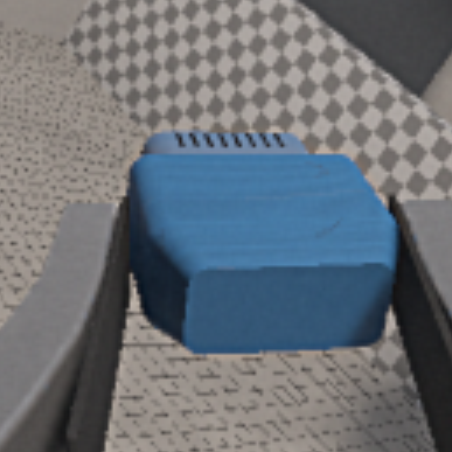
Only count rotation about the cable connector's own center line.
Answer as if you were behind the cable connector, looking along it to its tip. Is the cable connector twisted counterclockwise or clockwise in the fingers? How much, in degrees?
Clockwise, 6 deg
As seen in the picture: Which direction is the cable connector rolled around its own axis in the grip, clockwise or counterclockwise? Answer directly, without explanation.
Clockwise
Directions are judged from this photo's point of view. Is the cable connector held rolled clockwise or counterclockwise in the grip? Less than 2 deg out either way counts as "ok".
Clockwise
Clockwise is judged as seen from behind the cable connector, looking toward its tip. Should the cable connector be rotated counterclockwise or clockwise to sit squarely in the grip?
Counterclockwise
